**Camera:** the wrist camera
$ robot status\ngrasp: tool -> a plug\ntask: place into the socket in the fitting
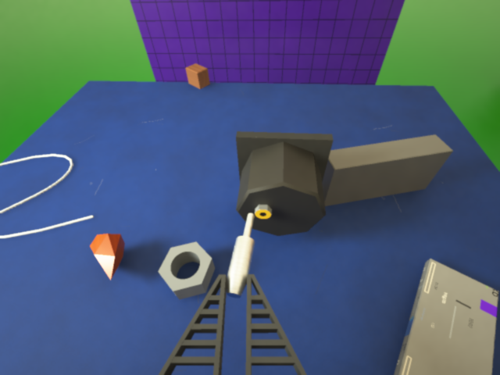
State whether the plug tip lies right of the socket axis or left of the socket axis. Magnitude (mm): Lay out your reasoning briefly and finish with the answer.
Tip at (251, 214), socket at (263, 214)
Gap along the axis ≈ 6.9 mm
Pushed straight in, it lands at (252, 205)
Its miss has a component of 11.5 px left
Scale that way ≈ 1.6 px/mm
Offset = 11.5 / 1.6 = 7.2 mm
Answer: 7.2 mm left
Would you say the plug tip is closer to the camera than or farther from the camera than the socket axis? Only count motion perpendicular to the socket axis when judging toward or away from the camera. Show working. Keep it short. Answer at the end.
Tip at (251, 214), socket at (263, 214)
Gap along the axis ≈ 6.9 mm
Pushed straight in, it lands at (252, 205)
Its miss has a component of 8.1 px closer to the camera
Scale that way ≈ 0.95 px/mm
Offset = 8.1 / 0.95 = 8.5 mm
Answer: Closer
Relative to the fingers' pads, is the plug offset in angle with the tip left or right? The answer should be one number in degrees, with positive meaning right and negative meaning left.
10
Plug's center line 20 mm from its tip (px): (244, 244)
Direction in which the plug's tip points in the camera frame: [0.18, -0.75, 0.64]
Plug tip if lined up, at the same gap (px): (262, 223)
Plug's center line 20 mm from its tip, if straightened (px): (248, 244)
